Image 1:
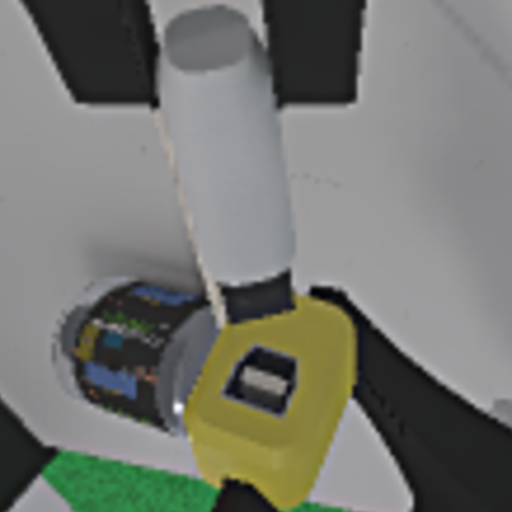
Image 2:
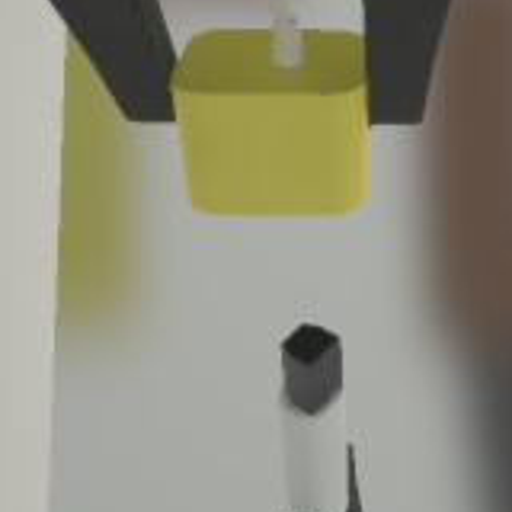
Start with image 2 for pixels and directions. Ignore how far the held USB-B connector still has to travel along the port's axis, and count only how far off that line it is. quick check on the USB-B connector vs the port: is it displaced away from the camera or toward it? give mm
toward the camera, 1.3 mm

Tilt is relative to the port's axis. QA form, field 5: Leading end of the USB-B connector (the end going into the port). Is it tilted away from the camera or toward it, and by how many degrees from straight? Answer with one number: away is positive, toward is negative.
-2°

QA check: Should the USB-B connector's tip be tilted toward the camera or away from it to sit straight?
The tip should be tilted 2° away from the camera.
